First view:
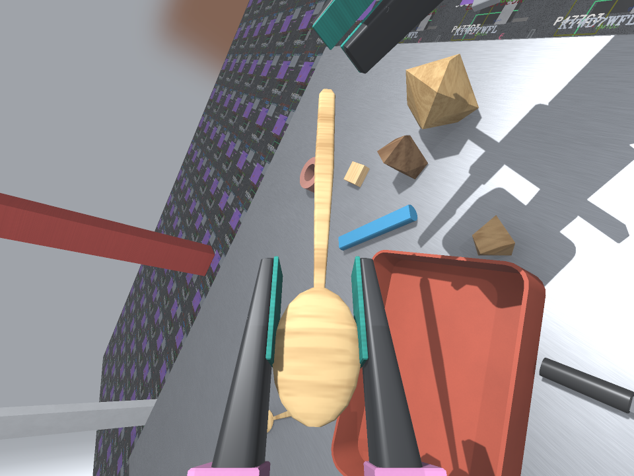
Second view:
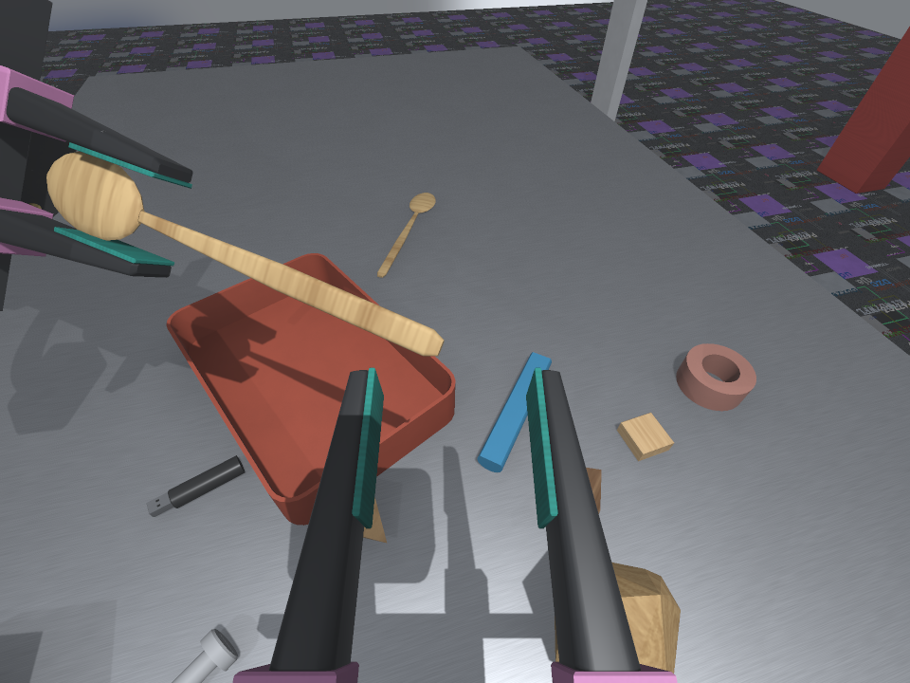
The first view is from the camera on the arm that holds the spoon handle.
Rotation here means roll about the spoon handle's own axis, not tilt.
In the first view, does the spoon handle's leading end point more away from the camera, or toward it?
Away
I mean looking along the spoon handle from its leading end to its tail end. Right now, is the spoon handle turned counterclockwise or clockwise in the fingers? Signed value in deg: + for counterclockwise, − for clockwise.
1
